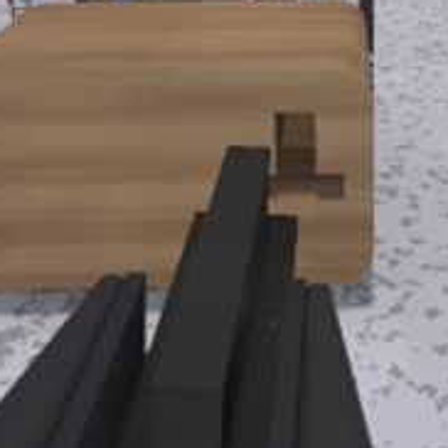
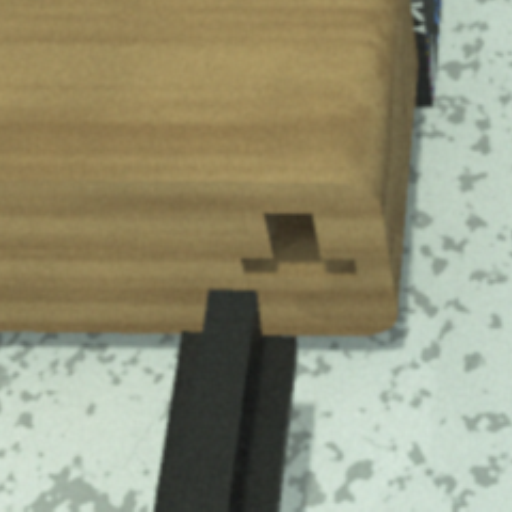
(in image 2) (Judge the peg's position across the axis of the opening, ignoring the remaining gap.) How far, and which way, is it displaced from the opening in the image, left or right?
7 mm left
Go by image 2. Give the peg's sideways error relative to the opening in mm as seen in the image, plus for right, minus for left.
-7 mm
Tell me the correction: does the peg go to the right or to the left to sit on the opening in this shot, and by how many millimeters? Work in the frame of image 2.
To the right, 7 millimeters
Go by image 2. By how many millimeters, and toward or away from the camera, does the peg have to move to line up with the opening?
2 mm toward the camera.
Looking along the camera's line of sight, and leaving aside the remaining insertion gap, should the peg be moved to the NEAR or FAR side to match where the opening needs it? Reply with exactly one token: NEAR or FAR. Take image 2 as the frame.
NEAR
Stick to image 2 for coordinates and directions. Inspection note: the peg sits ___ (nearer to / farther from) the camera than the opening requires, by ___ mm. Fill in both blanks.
Farther from, 2 mm
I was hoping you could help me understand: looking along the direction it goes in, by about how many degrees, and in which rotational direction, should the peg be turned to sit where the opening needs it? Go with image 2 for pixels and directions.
4° counterclockwise
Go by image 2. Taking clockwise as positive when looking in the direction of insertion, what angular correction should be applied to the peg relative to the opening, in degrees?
-4°
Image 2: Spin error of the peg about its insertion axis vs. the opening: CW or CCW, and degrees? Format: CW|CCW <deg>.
CW 4
